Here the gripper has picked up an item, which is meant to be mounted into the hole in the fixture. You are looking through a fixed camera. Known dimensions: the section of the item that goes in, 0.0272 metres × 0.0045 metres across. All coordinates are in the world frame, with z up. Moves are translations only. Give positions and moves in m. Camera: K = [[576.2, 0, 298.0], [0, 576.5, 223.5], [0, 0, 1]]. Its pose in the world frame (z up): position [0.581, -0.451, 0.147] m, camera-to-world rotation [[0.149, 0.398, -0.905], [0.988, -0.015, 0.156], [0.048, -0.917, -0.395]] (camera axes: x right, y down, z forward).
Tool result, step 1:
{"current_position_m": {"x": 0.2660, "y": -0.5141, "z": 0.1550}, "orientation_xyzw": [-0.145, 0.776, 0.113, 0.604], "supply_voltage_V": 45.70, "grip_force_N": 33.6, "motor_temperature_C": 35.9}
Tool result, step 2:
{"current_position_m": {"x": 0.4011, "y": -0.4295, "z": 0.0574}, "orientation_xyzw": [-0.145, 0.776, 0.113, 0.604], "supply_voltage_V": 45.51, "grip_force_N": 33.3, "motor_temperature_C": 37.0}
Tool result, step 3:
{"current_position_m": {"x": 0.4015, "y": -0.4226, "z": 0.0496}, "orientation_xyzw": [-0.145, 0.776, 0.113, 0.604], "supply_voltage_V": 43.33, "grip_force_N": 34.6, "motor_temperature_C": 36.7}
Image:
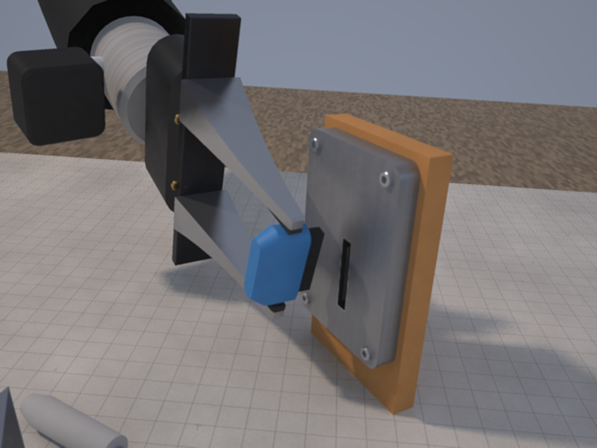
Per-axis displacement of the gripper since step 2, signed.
{"x": 0.0004, "y": 0.0069, "z": -0.0078}
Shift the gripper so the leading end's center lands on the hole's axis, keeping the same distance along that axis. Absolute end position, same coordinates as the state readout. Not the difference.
{"x": 0.4111, "y": -0.4189, "z": 0.0465}
